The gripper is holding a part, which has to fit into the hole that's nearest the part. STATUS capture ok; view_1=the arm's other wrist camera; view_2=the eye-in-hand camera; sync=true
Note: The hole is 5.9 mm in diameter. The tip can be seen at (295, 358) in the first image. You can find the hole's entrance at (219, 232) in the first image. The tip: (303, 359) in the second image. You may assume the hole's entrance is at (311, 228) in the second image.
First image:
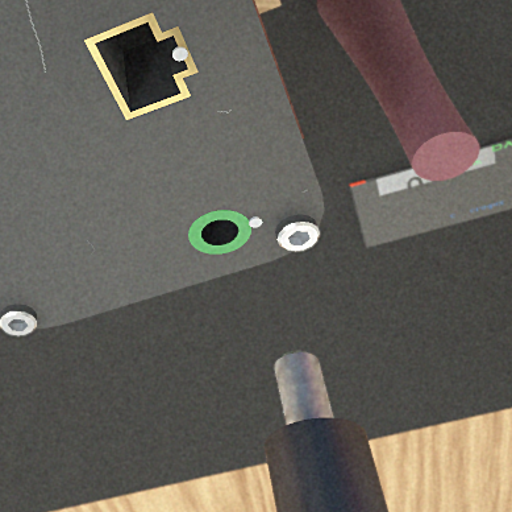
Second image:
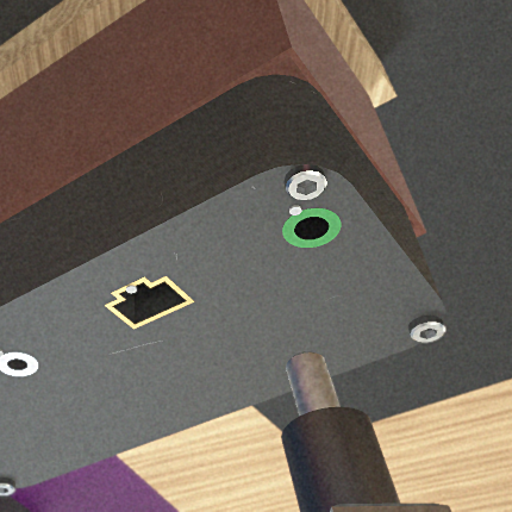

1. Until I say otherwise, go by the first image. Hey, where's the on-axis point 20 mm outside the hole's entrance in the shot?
(243, 336)
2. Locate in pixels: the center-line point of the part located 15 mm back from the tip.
(322, 475)
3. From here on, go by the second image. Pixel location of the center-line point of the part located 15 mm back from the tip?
(334, 460)
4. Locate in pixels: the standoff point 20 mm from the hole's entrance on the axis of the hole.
(336, 324)
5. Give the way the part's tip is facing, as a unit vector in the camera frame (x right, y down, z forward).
[-0.05, -0.66, 0.75]
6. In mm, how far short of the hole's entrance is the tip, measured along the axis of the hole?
28 mm
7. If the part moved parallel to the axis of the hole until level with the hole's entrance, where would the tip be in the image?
(273, 216)
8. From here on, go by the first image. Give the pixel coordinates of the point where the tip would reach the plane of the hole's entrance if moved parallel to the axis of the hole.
(252, 203)
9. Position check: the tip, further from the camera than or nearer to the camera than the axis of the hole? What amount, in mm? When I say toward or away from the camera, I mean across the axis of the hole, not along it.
Nearer, 5 mm
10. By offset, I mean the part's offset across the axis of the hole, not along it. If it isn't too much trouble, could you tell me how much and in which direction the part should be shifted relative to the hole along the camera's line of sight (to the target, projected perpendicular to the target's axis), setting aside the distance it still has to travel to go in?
5 mm away from the camera
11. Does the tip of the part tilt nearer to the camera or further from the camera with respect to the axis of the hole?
Nearer
